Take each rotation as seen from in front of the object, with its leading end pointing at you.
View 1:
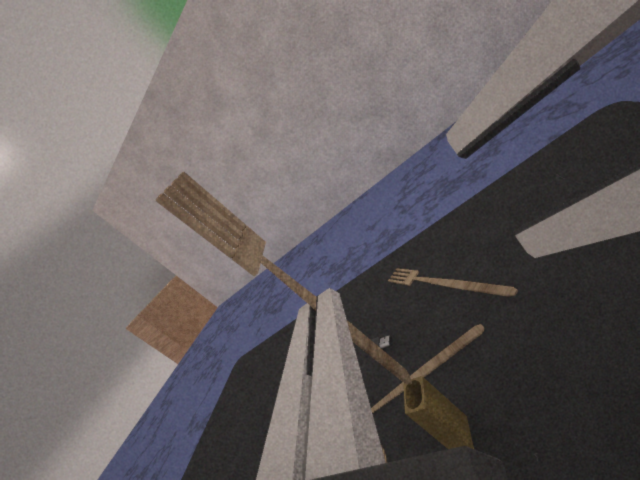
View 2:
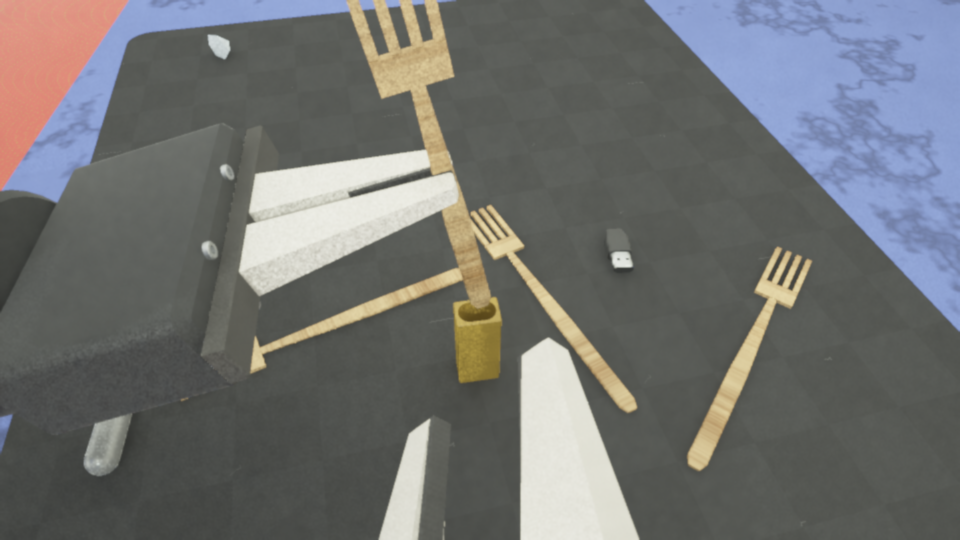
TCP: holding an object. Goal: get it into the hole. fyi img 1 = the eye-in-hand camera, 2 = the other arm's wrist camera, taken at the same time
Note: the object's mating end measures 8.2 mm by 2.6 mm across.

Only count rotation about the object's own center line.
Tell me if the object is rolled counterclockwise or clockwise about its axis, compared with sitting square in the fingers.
Clockwise
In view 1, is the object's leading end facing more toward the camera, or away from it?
Away
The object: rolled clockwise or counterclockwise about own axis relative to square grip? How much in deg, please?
5 degrees clockwise
